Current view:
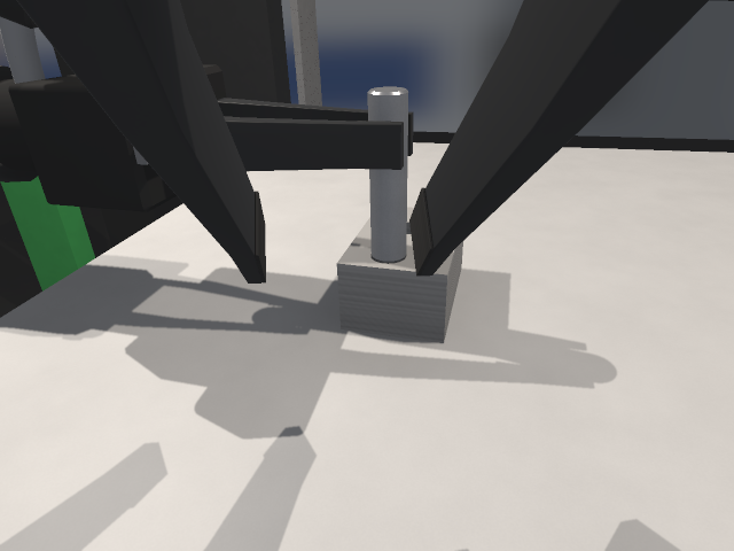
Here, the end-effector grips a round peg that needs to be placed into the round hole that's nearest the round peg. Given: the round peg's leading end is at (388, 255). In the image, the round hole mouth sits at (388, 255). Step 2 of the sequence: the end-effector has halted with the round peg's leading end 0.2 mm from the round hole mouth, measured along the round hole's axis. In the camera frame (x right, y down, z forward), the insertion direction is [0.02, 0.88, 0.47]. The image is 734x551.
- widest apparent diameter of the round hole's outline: 36 px
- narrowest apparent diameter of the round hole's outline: 16 px
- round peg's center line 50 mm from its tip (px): (388, 159)
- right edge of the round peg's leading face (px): (404, 255)
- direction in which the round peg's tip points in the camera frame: [0.02, 0.88, 0.47]
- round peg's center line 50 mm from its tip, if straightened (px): (388, 159)
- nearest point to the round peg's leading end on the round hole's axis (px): (388, 255)
